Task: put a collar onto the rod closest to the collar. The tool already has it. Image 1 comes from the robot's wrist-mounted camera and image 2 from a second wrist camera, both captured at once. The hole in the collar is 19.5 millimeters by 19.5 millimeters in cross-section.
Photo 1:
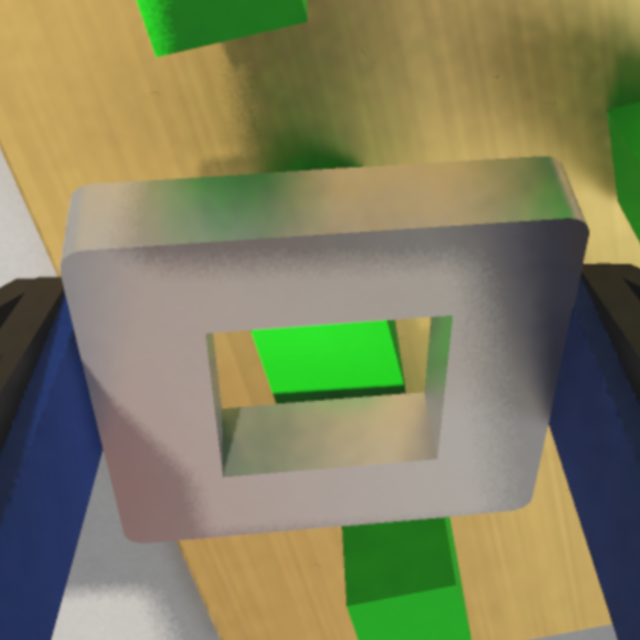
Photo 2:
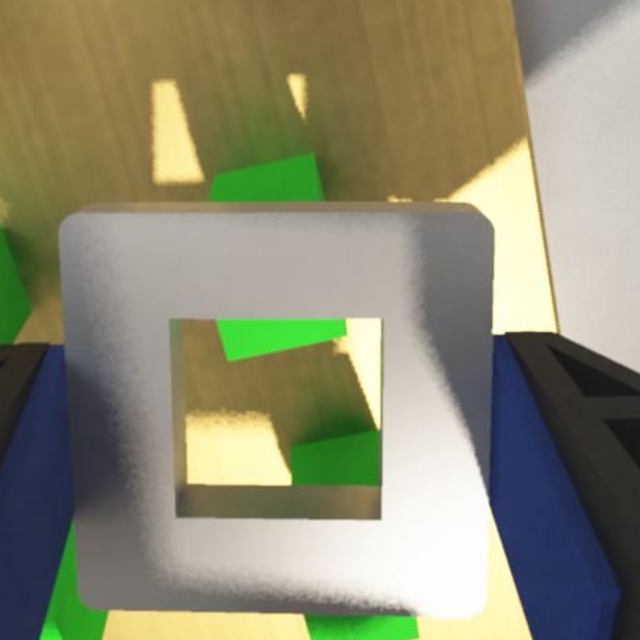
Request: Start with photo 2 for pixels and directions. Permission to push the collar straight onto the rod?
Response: No. Tilt the collar's rear end 3.4 degrees to the right and 10.7 degrees further from the camera, pivoting on its leading end. Twist it 12.4 degrees anticlockwise, as seen from its rear end. Move the collar 8 mm nearer to the camera. Then slide it straight on.
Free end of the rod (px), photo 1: (330, 364)
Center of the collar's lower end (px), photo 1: (323, 333)
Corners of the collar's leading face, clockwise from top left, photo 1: (66, 182), (566, 151), (512, 444), (131, 476)
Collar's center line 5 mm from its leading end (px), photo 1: (328, 377)
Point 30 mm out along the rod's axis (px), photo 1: (345, 632)
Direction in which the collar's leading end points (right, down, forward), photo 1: [-0.10, -0.63, 0.77]
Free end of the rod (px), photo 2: (273, 294)
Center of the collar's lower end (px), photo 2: (281, 393)
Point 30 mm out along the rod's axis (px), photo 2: (267, 463)
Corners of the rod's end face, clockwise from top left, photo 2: (195, 250), (321, 223), (348, 336), (228, 361)
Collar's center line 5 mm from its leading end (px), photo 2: (278, 411)
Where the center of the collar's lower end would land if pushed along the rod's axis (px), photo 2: (282, 366)
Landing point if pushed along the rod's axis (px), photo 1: (321, 295)
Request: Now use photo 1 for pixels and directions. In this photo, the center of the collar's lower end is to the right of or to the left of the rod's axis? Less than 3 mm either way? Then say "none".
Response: none
